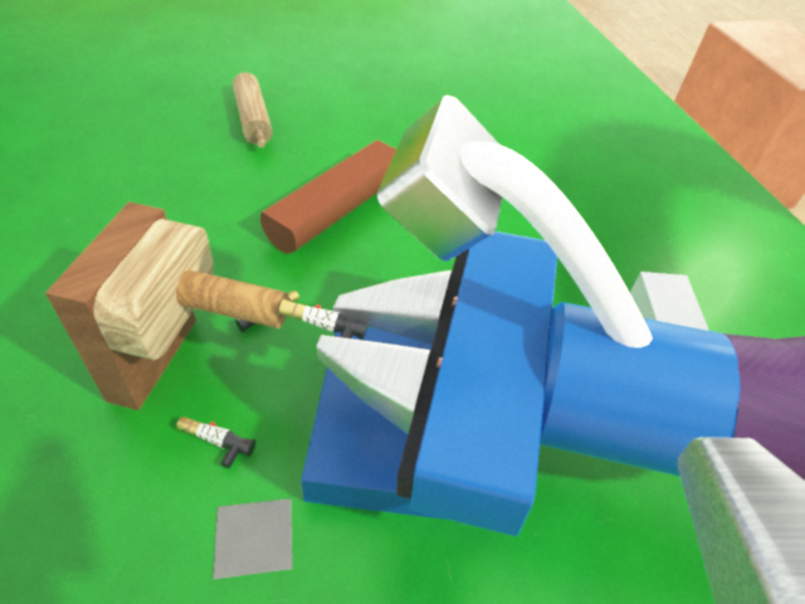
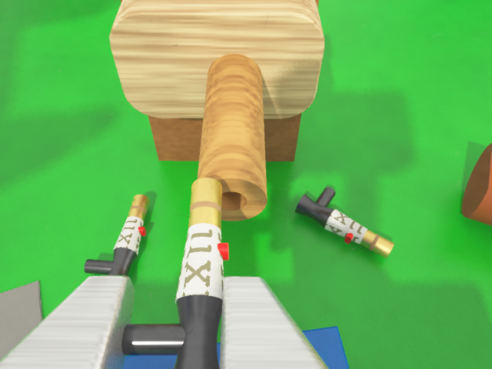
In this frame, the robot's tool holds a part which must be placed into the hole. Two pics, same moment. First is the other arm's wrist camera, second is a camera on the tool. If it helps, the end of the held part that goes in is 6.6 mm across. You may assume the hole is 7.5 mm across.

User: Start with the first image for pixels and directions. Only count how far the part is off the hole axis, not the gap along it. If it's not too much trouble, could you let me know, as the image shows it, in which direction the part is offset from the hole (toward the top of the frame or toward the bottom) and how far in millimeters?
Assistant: Toward the top of the frame, 1.6 mm
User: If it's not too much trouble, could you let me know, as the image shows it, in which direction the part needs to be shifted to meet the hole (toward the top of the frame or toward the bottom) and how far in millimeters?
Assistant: Toward the bottom of the frame, 1.6 mm
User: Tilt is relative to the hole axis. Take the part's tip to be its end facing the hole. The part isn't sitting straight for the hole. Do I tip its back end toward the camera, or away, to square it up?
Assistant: Toward
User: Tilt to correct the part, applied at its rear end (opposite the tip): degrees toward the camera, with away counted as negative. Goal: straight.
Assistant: 4°
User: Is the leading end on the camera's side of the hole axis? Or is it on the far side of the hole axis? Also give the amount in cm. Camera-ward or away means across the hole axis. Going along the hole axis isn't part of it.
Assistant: Camera's side, 1.01 cm
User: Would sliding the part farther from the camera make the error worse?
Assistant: No
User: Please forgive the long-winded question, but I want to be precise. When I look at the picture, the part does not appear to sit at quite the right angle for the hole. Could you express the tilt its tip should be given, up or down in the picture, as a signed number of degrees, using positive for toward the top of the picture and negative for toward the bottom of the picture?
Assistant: -3°
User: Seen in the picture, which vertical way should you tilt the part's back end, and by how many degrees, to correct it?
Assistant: Up, 3°
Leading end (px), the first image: [281, 306]
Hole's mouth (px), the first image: [282, 310]
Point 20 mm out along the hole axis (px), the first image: [323, 320]
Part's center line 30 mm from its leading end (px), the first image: [345, 325]
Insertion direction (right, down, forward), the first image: [-0.97, -0.22, 0.10]
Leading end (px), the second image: [207, 185]
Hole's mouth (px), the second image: [231, 201]
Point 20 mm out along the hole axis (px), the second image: [229, 278]
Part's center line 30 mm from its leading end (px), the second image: [199, 326]
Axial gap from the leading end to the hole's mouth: 0.24 cm
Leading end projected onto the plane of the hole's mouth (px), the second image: [207, 177]
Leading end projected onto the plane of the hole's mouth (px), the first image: [276, 305]
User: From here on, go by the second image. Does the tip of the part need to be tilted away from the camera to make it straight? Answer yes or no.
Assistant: yes
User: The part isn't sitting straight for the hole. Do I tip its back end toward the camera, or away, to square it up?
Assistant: Toward
